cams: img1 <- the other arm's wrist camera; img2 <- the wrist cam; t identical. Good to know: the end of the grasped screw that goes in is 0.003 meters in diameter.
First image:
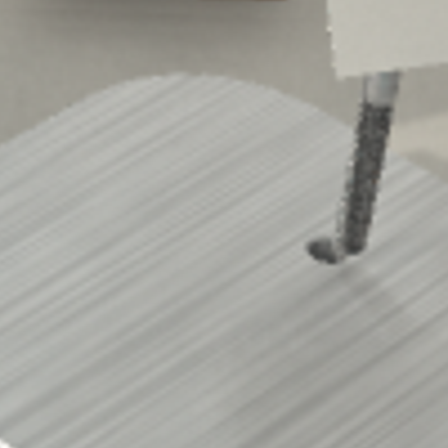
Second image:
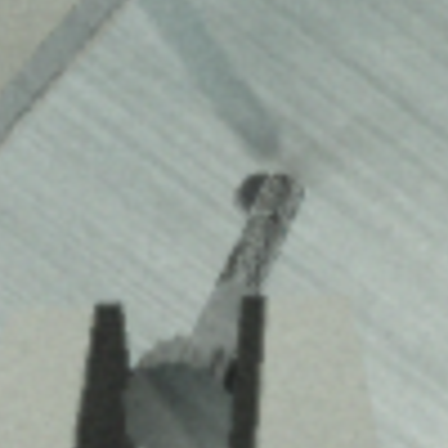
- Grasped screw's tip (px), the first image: [348, 248]
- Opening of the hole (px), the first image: [328, 249]
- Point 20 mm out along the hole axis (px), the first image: [376, 62]
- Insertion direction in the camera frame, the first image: [-0.02, 0.73, 0.68]
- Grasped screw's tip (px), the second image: [284, 190]
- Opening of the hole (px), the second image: [261, 196]
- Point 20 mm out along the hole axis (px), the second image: [239, 347]
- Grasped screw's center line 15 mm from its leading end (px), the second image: [230, 304]
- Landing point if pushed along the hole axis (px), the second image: [285, 178]
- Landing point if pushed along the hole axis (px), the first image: [344, 263]
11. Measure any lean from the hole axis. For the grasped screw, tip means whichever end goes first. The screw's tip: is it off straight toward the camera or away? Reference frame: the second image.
Toward, by 2.8°.
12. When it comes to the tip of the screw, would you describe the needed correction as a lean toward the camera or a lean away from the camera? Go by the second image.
Away
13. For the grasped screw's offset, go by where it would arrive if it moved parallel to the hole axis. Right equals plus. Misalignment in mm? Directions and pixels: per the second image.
1.6 mm
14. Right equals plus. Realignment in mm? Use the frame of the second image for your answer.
-1.6 mm
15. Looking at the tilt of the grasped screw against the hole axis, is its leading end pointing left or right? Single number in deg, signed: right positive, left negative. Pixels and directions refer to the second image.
9.6
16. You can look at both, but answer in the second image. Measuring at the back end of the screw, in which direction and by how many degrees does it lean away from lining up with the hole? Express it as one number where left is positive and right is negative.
+9.6°
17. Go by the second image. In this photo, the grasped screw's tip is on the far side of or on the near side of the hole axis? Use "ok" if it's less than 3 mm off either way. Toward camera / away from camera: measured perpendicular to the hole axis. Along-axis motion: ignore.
ok
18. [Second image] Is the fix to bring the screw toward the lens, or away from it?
Away from the lens, 1.6 mm.
